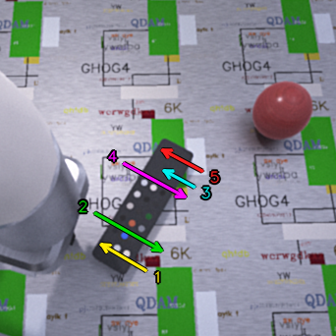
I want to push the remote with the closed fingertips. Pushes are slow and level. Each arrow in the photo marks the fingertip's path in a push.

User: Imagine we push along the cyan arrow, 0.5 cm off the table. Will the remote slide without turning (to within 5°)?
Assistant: No

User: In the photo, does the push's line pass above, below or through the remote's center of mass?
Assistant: Above it

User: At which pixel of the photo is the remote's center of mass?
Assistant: [144, 204]

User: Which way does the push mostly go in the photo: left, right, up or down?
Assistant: left

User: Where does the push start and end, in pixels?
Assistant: From [194, 186] to [164, 170]
